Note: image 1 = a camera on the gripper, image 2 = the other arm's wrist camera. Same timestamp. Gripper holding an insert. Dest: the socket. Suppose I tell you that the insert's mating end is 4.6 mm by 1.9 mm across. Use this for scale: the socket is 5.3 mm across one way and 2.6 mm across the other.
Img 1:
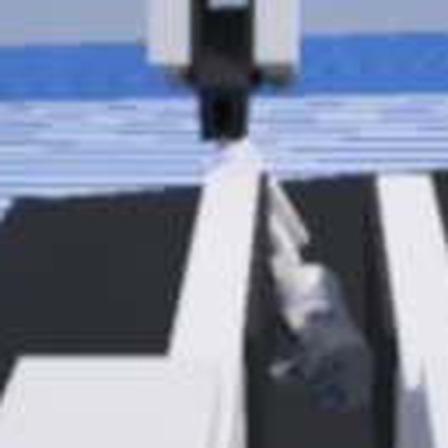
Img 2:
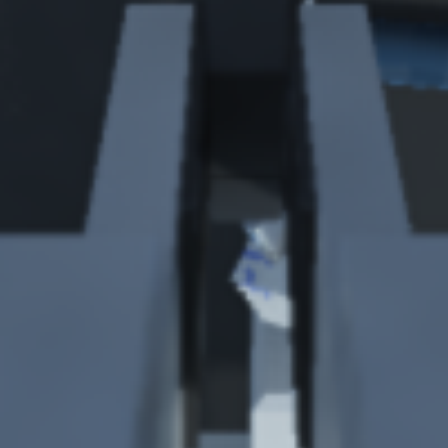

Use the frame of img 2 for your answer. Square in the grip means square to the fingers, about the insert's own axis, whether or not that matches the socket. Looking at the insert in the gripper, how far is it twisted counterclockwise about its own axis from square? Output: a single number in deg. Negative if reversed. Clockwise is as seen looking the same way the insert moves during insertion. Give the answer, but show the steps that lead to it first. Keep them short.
Across its tip, its midline runs from (249, 230) to (266, 193)
Square in the fingers, that would run from (258, 231) to (257, 192)
So it's rolled about 25° counterclockwise
Answer: +25
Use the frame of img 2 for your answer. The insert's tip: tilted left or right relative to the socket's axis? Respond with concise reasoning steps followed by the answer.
Tip at (258, 211)
10 mm back along its center line: (284, 251)
If it were straight, that would be at (257, 252)
The difference has a component of 26.9 px right
At about 9.0 px/mm, that's 26.9 / 9.0 = 3.0 mm
Its rear end leans asin(3.0 / 10) = 17° that way, so its tip points left
Answer: left
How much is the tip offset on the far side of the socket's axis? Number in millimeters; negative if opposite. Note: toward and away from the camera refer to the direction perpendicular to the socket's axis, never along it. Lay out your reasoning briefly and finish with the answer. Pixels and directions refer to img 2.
Img 2: tip at (258, 211), socket at (245, 179)
Img 1: tip at (228, 151), socket at (222, 114)
Let g be the gap along the axis, d the offset away from img 2's camera, and s the offset to the right in img 2
s ≈ 1.3 mm
In img 2 it looks 3.5 mm out along the axis: 0.47 g - 0.88 d + 0.01 s = 3.5
In img 1 it looks 5.1 mm out along the axis: 0.47 g + 0.87 d - 0.15 s = 5.1
Solving: g = 9.4 mm, d = 1.0 mm
Answer: +1.0
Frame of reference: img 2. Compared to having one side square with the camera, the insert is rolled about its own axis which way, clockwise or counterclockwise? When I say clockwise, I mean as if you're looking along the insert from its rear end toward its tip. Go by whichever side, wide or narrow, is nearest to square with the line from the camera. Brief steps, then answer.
Across its tip, its midline runs from (249, 230) to (266, 193)
Square to the camera, that would run from (240, 223) to (276, 199)
So it's rolled about 36° clockwise
Answer: clockwise
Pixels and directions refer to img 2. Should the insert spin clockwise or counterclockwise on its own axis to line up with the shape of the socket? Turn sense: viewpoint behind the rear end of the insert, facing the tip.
clockwise
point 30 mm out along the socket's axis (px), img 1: (208, 228)
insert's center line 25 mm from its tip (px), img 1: (277, 246)
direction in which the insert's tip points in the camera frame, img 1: [-0.28, -0.50, 0.82]
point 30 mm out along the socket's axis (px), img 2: (245, 299)
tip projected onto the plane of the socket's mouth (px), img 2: (258, 170)
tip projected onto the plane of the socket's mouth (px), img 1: (231, 120)
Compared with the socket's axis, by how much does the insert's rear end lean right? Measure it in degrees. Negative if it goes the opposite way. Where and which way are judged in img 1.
+17
